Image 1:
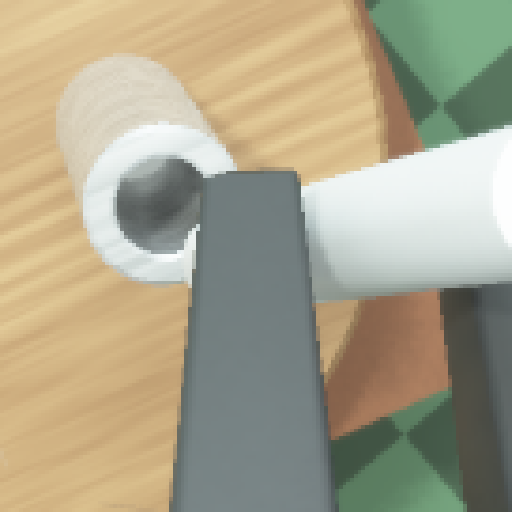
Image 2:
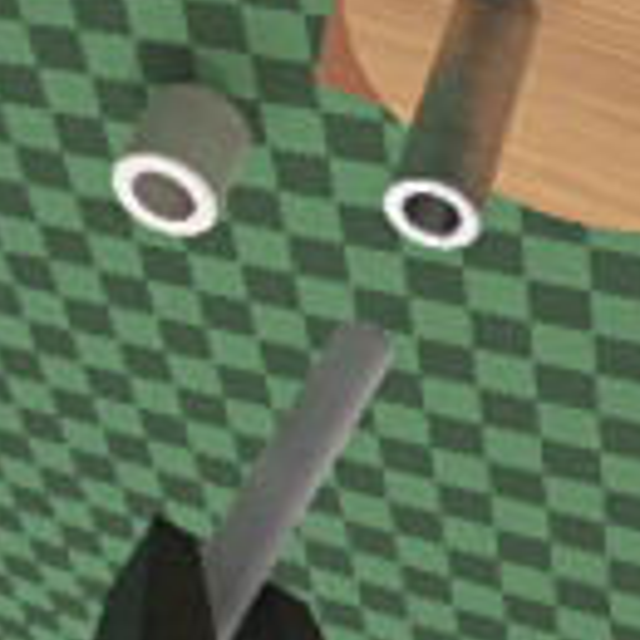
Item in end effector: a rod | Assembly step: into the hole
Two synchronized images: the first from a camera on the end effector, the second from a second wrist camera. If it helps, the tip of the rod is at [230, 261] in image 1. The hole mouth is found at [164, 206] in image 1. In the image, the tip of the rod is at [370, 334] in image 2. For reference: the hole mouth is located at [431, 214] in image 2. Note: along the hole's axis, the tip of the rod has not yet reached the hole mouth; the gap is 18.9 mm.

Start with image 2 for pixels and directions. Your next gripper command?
Tilt the rod's rear end 11.4° to the right and 11.2° toward the viewer, pivoting on its tip. Shift the rod 0.0023 m to the right and 0.0008 m away from the viewer. Then slide it straight in.
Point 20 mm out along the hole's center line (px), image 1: [194, 267]
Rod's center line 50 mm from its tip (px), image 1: [476, 212]
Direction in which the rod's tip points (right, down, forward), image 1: [-0.22, -0.01, 0.98]
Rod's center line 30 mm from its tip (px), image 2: [220, 586]
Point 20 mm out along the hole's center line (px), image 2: [385, 355]
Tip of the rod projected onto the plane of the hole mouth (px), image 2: [414, 203]
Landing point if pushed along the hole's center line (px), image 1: [198, 204]
